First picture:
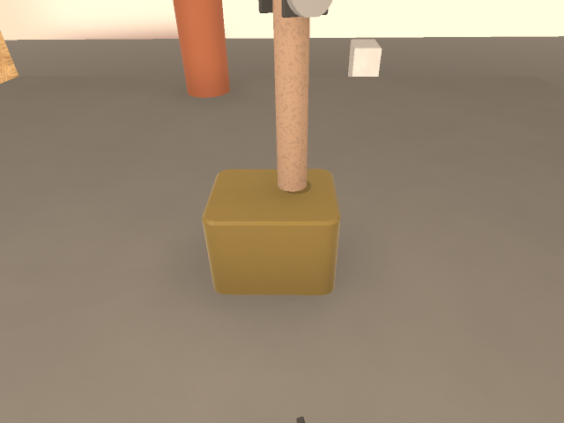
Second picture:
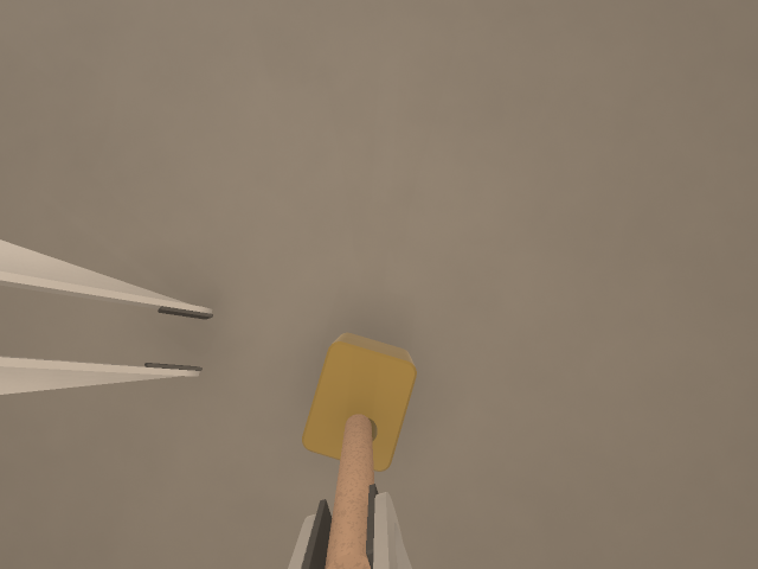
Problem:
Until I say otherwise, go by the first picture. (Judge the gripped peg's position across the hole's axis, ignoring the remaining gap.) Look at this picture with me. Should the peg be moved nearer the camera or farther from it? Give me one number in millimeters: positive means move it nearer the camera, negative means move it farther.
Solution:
-2.9 mm
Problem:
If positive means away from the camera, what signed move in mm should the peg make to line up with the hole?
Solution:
+2.9 mm
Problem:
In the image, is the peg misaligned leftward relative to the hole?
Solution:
Yes
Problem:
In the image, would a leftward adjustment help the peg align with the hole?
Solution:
No
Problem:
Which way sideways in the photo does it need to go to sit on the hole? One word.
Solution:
right
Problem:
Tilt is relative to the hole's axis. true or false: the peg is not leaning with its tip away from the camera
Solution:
true
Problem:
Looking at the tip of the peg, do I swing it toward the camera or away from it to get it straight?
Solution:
Away
